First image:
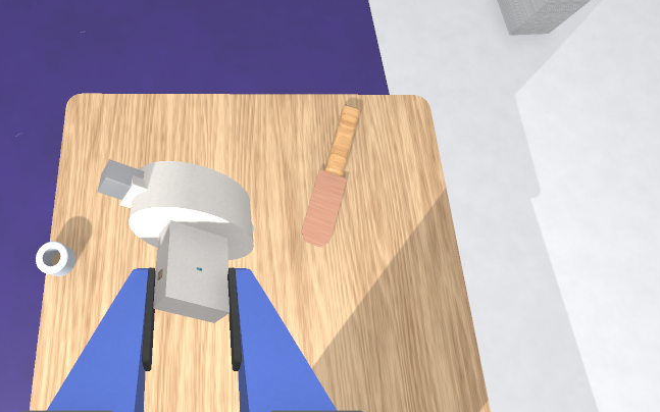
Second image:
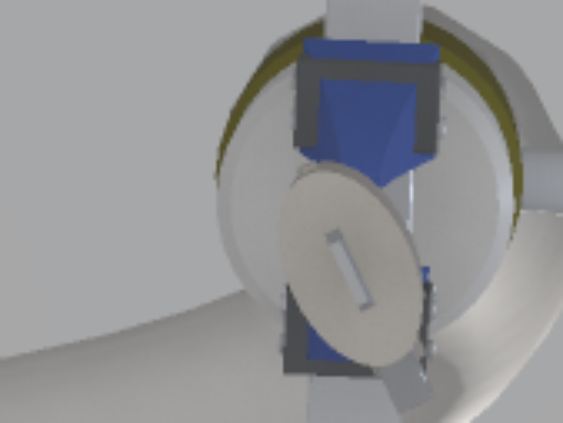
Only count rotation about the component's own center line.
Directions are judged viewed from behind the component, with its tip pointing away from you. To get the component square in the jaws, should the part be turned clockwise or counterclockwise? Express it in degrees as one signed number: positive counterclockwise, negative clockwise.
28

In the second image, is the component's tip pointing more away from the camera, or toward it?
Toward

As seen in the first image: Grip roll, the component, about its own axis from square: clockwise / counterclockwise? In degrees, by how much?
Clockwise, 28°
